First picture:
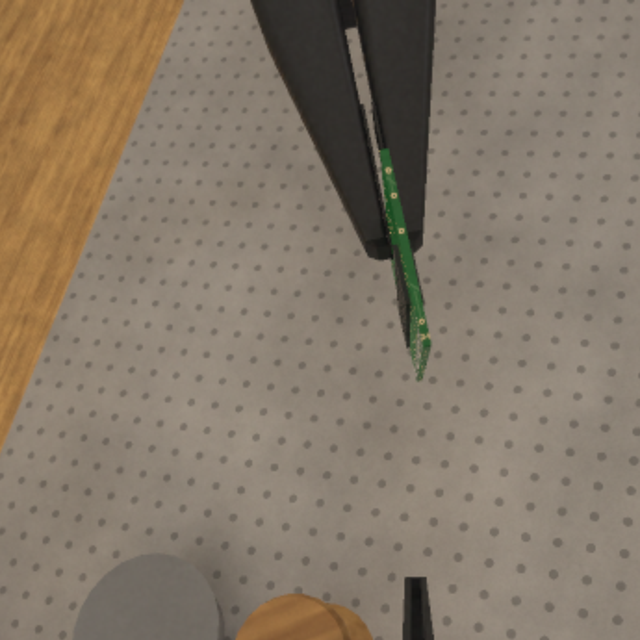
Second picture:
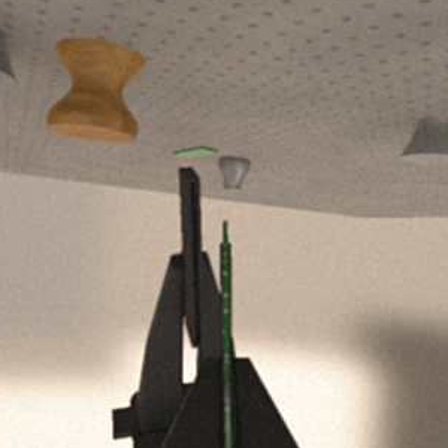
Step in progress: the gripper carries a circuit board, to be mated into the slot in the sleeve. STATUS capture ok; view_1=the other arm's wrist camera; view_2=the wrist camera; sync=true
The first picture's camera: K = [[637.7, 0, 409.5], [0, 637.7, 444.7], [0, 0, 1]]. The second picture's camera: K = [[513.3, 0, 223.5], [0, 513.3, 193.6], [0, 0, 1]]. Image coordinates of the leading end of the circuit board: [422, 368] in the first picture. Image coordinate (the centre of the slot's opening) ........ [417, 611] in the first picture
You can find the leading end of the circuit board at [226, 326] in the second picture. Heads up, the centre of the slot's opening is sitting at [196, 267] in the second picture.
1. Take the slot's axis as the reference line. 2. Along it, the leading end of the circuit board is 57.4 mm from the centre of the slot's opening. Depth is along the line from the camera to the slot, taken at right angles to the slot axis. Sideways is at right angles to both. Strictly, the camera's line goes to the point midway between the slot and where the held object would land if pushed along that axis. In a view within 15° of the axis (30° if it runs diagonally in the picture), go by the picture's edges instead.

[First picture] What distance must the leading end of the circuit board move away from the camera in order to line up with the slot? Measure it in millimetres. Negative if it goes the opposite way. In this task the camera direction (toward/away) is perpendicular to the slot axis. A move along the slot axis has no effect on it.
-2.5

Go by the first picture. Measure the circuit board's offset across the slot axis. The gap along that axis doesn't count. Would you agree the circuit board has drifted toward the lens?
No

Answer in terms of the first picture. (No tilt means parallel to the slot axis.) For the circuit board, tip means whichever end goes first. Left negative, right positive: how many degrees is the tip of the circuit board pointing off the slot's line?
13°

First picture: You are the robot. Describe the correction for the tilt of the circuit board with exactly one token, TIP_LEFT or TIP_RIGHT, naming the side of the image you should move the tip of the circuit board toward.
TIP_LEFT

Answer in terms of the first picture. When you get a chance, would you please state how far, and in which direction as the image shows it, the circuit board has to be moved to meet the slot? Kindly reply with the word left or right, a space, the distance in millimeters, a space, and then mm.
left 1.3 mm

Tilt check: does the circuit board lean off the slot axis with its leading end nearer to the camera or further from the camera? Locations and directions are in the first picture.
Further

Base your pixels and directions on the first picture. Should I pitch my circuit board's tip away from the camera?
No.
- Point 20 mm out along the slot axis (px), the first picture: [417, 526]
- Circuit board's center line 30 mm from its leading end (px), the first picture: [395, 245]
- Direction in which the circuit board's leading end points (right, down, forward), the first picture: [0.22, 0.98, 0.02]
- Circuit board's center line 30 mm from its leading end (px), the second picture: [227, 381]
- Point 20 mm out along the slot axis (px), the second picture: [203, 286]
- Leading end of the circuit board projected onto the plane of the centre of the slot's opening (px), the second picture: [198, 262]
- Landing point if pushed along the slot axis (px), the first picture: [422, 609]

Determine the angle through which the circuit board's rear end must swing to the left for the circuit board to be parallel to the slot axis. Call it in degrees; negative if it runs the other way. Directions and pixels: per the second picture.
-12

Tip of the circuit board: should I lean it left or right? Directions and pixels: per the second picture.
Left.
